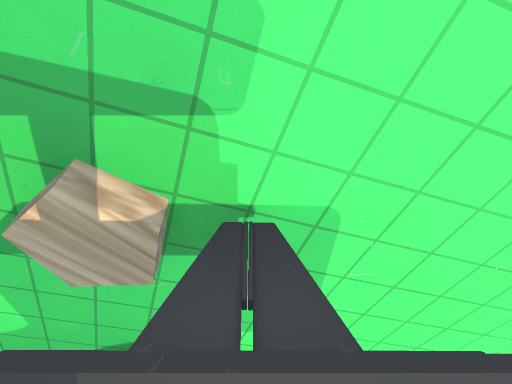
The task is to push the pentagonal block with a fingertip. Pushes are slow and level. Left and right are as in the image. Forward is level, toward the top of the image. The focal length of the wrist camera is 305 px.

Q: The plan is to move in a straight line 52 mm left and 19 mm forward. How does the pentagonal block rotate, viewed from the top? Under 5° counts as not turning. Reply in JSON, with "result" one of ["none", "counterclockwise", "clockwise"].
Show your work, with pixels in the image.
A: The push goes from [248, 226] to [73, 184].
In the image, it goes mostly left.
The center of mass is at [98, 233].
The push's line passes above the center of mass.
Pushing left, above the center of mass, turns it counterclockwise.
Answer: {"result": "counterclockwise"}
